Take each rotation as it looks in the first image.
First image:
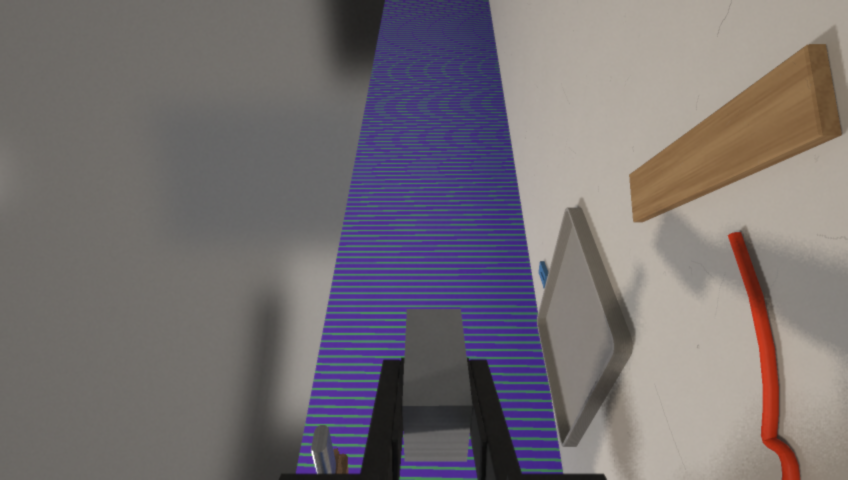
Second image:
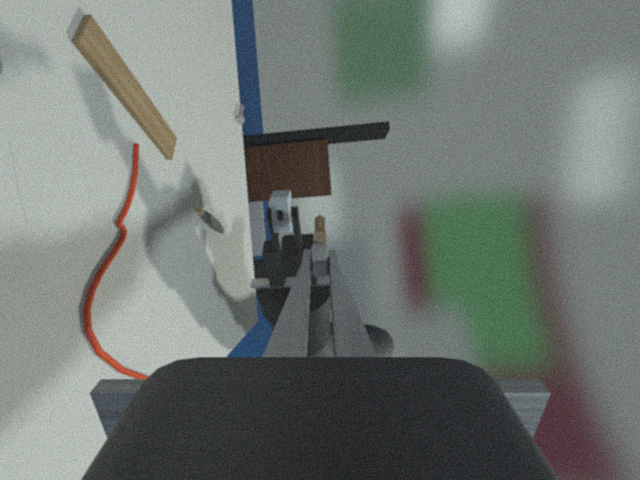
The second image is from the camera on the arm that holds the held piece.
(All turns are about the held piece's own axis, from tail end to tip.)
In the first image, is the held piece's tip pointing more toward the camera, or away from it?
toward
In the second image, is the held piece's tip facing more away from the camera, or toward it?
away
